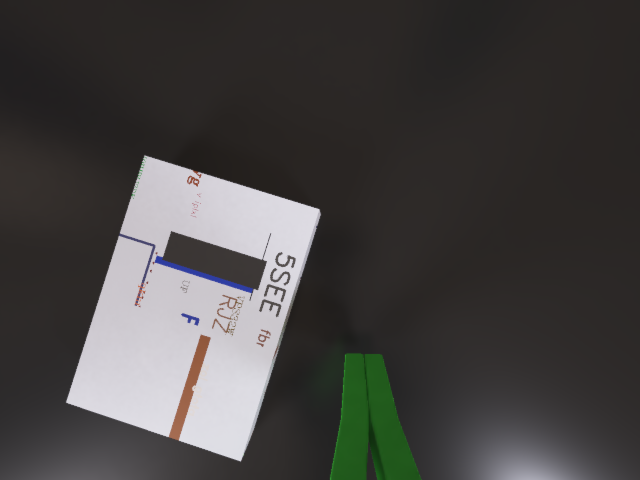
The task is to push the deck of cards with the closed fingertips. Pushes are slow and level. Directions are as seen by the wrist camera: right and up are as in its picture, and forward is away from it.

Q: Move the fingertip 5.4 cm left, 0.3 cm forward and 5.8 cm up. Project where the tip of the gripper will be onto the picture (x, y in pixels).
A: (220, 211)

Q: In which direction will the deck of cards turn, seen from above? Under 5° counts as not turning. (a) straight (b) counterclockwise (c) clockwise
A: b

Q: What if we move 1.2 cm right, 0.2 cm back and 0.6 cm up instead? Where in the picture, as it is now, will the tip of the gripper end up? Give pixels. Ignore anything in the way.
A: (396, 351)
